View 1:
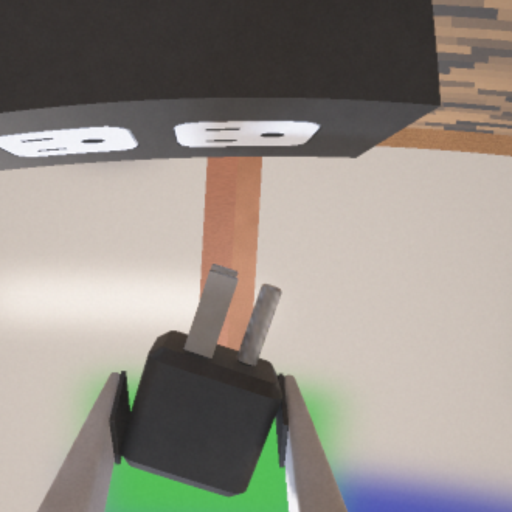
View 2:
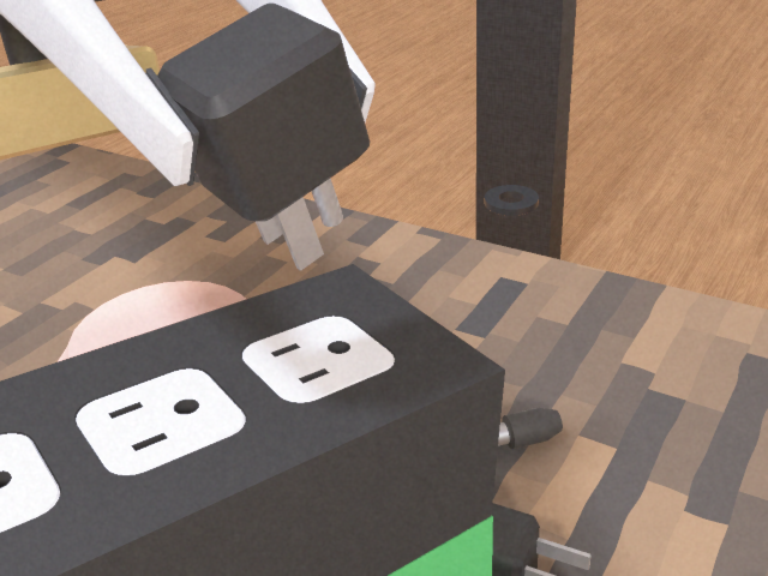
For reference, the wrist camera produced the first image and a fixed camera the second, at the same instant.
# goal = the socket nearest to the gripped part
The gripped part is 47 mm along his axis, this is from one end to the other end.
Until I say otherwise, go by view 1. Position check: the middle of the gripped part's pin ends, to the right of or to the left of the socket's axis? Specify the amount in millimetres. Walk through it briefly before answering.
Tip at (247, 277), socket at (245, 135)
Gap along the axis ≈ 31.6 mm
Pushed straight in, it lands at (243, 135)
Its miss has a component of 1.6 px to the left
Scale that way ≈ 4.59 px/mm
Offset = 1.6 / 4.59 = 0.3 mm
So: 0.3 mm left
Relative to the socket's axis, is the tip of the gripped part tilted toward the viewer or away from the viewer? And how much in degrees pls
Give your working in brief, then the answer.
If it were straight, the gripped part would be seen about 92° from end-on
It's seen about 96° from end-on
Its back end leans 96 - 92 = 4° away from the viewer, so its tip points toward the viewer
So: 4° toward
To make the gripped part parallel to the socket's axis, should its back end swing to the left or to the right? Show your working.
Tip at (247, 277)
30 mm back along its center line: (204, 401)
If it were straight, that would be at (249, 411)
The difference has a component of 44.8 px to the left
At about 4.38 px/mm, that's 44.8 / 4.38 = 10.2 mm
Its back end leans asin(10.2 / 30) = 20° that way, so its tip points to the right
So: right
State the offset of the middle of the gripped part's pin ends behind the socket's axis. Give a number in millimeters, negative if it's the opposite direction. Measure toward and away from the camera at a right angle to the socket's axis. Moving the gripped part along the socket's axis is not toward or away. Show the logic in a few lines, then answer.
View 1: tip at (247, 277), socket at (245, 135)
View 2: tip at (312, 235), socket at (318, 355)
Let g be the gap along the axis, d the offset away from view 1's camera, and s the offset to the right in view 1
s ≈ -0.3 mm
In view 1 it looks 31.0 mm out along the axis: 0.98 g + 0.2 d = 31.0
In view 2 it looks 25.9 mm out along the axis: 0.82 g - 0.46 d + 0.33 s = 25.9
Solving: g = 31.7 mm, d = -0.1 mm
So: -0.1
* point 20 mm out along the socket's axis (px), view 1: (247, 224)
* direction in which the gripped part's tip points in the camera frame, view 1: [0.31, -0.91, -0.27]
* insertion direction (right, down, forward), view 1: [-0.02, -0.98, -0.19]
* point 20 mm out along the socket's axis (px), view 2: (315, 281)
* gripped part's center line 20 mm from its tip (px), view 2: (285, 164)
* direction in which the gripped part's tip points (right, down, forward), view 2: [0.20, 0.68, 0.71]
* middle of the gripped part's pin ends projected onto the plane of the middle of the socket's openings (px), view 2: (316, 355)
